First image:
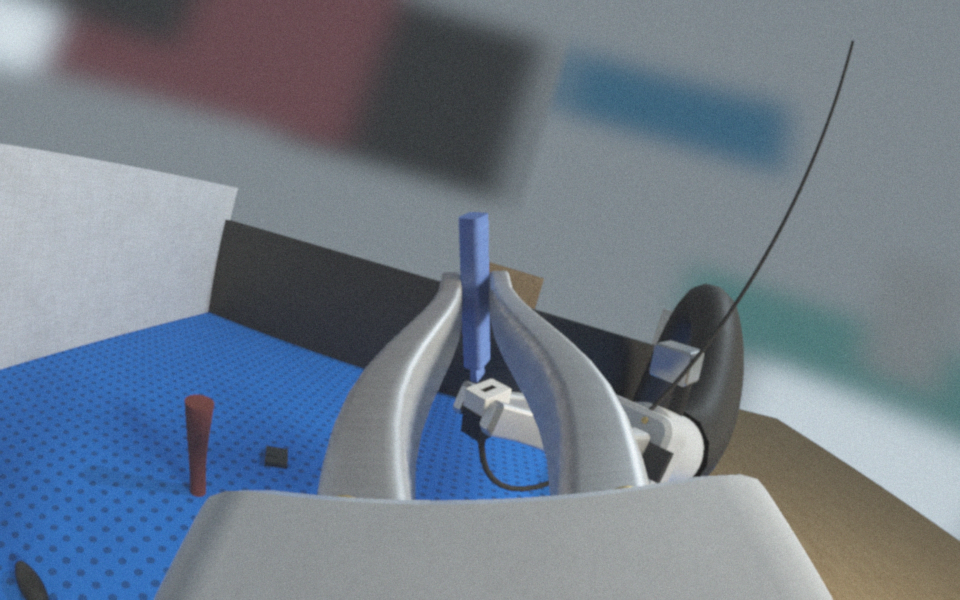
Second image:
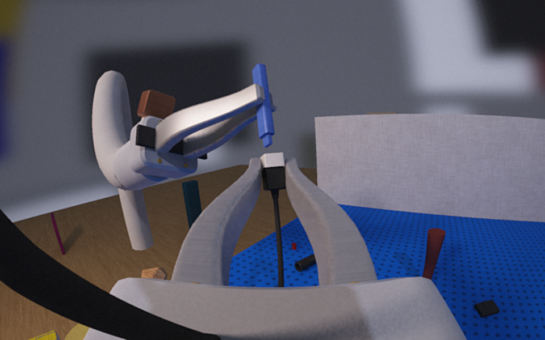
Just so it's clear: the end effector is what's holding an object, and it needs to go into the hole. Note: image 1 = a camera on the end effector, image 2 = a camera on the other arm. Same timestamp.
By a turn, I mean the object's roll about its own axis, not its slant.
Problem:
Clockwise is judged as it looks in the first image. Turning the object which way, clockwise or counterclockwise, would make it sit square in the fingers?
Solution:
counterclockwise
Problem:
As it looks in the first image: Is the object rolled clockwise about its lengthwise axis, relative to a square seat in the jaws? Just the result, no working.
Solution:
yes
